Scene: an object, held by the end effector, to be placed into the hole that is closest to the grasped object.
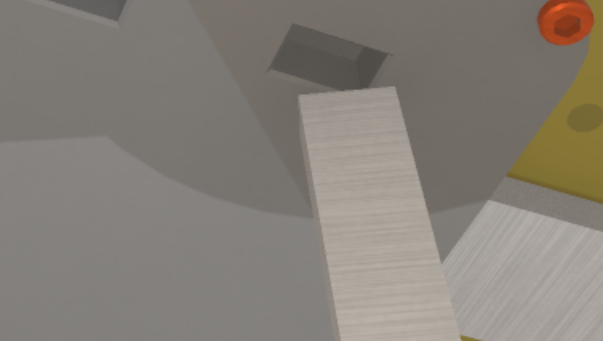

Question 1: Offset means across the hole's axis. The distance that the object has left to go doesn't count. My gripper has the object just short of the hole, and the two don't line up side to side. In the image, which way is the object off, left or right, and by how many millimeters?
Right, 1.0 mm
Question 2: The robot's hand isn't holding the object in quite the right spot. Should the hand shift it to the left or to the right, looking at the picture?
It should shift it to the left.
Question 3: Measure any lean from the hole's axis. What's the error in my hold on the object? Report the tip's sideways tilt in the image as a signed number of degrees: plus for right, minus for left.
-2°
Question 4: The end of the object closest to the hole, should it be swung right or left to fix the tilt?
It should be swung right.
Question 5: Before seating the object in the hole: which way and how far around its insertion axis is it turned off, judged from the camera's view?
counterclockwise 26°
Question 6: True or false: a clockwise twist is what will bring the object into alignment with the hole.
True
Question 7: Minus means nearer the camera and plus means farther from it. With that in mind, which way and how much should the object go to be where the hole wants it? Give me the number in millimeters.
-3.7 mm
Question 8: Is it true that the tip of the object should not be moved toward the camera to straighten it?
Yes
